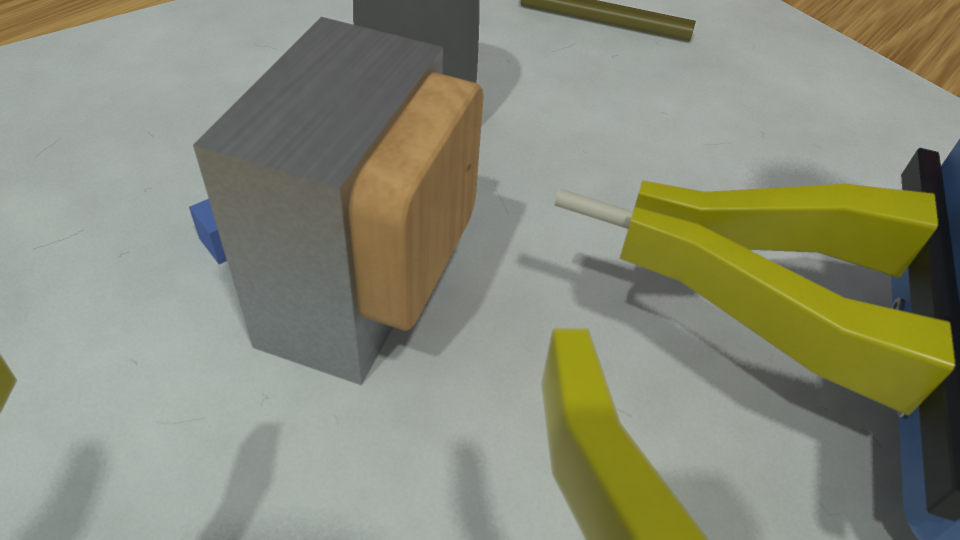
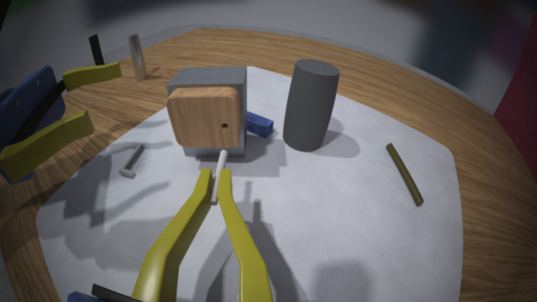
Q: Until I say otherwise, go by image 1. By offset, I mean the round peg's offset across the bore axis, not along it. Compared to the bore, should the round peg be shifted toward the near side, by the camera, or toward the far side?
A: Toward the near side, 3.8 mm.
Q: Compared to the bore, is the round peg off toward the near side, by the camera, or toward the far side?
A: Toward the far side, 3.8 mm.
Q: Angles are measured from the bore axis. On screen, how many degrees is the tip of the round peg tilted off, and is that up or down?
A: 2°, up
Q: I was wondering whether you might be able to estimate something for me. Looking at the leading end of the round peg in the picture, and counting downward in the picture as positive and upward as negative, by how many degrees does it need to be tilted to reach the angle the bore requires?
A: +2°
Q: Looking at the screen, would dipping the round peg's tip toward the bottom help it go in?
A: Yes
